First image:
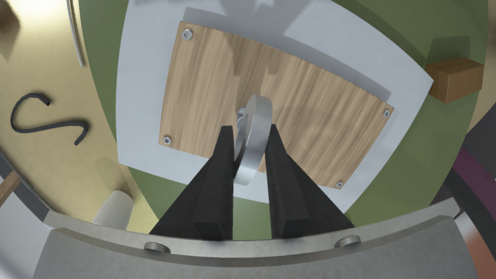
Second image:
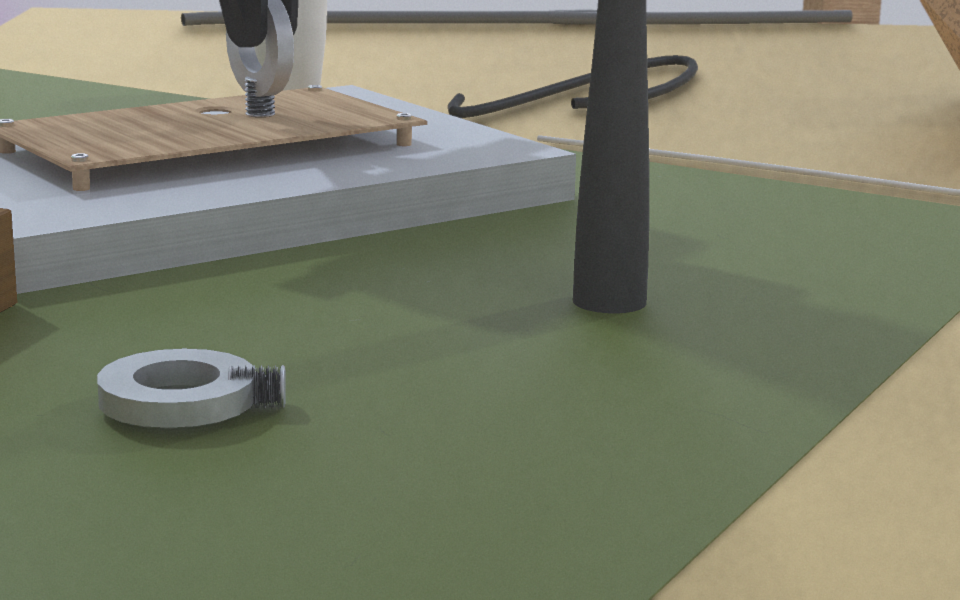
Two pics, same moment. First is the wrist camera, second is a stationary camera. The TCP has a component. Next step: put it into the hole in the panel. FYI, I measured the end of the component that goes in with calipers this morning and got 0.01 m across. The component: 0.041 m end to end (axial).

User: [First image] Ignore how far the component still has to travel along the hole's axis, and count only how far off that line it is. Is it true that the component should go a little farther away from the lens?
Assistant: Yes

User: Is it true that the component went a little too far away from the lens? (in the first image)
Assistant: No

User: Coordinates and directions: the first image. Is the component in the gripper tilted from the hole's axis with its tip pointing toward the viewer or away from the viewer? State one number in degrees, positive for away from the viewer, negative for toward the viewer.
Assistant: +1

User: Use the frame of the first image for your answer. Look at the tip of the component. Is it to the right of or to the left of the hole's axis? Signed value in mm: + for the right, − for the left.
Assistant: -3

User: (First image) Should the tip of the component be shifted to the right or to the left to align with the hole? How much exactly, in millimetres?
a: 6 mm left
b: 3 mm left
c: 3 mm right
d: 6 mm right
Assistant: c
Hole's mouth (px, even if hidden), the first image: [254, 143]
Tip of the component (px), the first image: [247, 114]
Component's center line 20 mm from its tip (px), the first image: [247, 134]
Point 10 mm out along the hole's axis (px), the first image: [255, 153]
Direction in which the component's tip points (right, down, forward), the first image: [-0.01, -0.51, 0.86]
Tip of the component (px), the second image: [260, 114]
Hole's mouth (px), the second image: [215, 110]
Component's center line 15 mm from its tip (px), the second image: [259, 69]
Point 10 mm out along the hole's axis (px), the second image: [214, 80]
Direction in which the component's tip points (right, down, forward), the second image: [-0.03, 0.95, 0.31]
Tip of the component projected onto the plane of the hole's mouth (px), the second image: [260, 115]
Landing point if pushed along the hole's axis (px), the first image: [247, 114]

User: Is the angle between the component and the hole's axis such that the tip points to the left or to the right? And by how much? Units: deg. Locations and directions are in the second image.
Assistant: Left, 1°

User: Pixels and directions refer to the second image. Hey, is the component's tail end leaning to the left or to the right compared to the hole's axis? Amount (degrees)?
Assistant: Right, 1°

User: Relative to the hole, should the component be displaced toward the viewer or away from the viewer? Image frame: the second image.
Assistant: Away from the viewer
